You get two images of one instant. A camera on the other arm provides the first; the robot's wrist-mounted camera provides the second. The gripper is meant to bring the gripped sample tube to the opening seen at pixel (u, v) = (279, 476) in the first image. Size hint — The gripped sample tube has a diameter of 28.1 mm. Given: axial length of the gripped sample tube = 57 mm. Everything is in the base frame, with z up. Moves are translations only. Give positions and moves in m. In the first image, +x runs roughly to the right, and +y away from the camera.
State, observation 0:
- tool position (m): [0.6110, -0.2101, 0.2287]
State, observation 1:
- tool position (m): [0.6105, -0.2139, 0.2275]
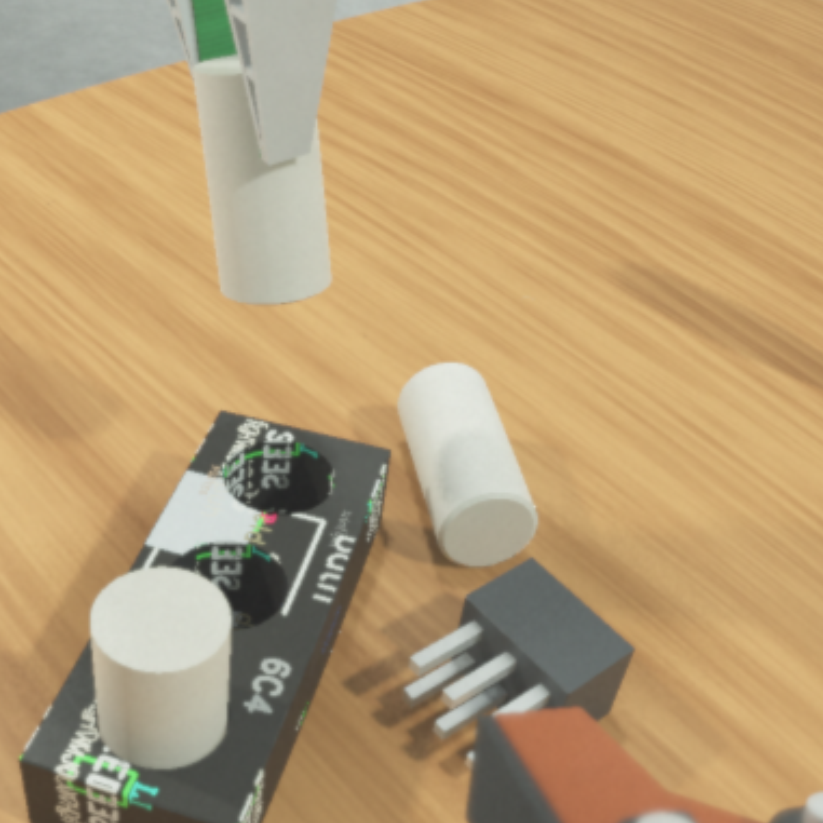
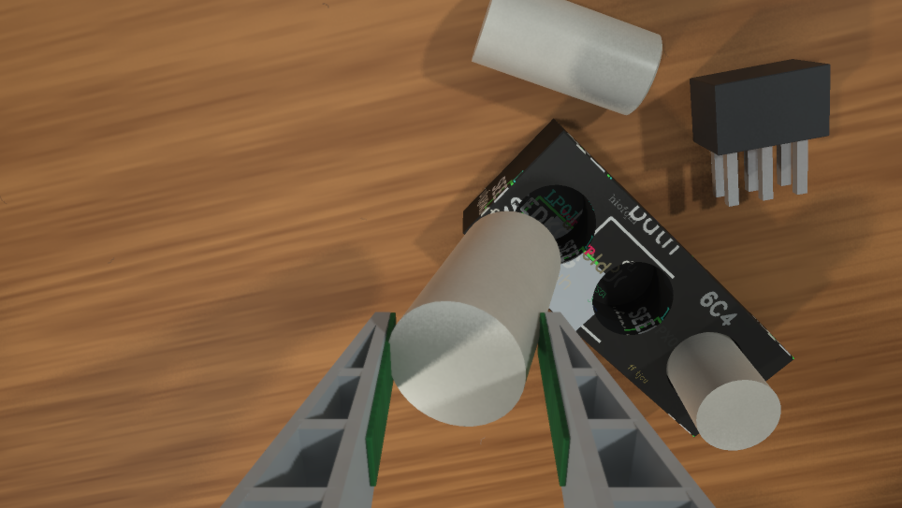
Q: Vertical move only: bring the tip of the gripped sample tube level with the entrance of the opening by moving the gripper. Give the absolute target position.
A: [0.6105, -0.2139, 0.1811]
